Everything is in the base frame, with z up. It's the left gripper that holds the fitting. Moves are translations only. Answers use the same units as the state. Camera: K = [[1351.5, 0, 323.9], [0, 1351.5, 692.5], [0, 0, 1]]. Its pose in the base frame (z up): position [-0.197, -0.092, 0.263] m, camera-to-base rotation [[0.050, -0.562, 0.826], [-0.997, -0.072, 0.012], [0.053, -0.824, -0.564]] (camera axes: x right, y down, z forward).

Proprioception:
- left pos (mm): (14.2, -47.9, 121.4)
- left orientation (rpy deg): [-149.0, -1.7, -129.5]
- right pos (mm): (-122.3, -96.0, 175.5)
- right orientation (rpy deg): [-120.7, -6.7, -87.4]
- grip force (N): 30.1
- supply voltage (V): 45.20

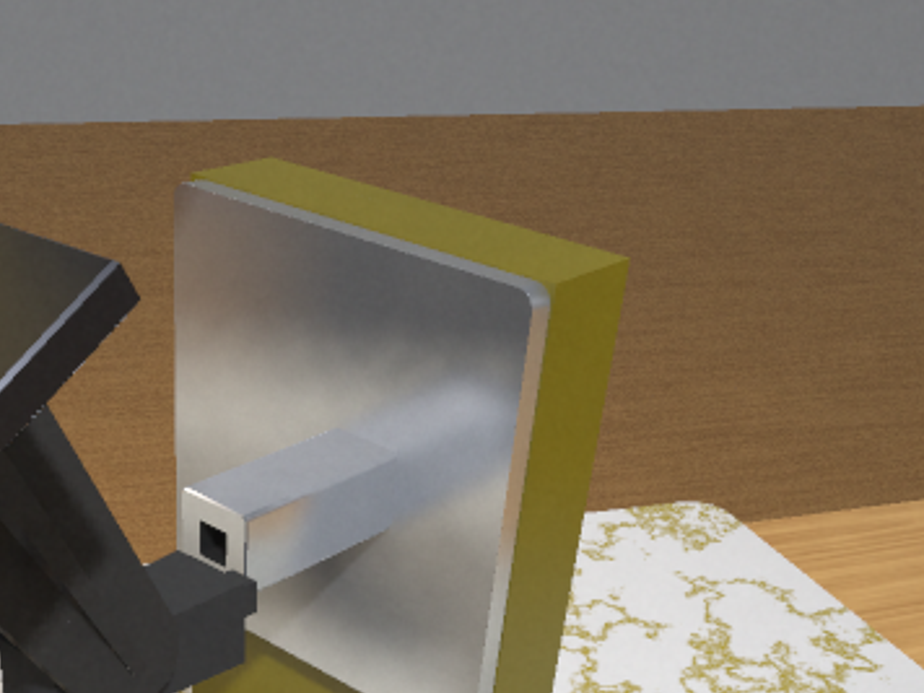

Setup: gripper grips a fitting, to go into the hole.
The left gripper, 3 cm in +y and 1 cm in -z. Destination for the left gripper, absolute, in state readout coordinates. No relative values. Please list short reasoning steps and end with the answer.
Now at (14.2, -47.9, 121.4)
Move by (0.0, 30.0, -10.0)
x: 14.2 + 0.0 = 14.2
y: -47.9 + 30.0 = -17.9
z: 121.4 - 10.0 = 111.4
Answer: (14.2, -17.9, 111.4)
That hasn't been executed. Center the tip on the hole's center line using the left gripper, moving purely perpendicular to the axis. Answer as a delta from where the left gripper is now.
(8.0, 9.7, 4.7)
